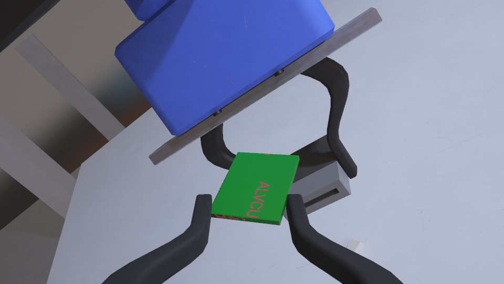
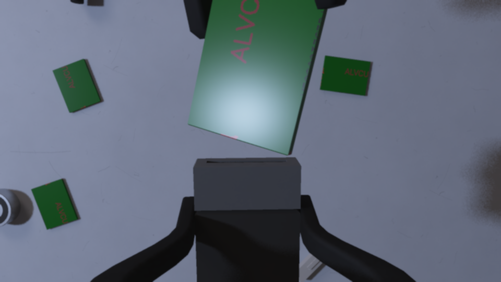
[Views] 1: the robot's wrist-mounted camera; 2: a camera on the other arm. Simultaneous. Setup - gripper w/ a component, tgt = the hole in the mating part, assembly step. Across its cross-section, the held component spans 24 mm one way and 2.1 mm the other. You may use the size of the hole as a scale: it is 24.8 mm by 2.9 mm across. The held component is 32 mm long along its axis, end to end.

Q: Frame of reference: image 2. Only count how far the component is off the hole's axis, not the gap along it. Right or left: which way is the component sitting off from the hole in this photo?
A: left
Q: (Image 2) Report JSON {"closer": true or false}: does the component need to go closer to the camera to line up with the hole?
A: {"closer": false}
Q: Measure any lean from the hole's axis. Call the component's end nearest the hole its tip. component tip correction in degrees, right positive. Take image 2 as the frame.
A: 13
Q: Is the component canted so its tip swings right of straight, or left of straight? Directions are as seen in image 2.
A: Left
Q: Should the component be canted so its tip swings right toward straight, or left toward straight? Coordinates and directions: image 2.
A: Right
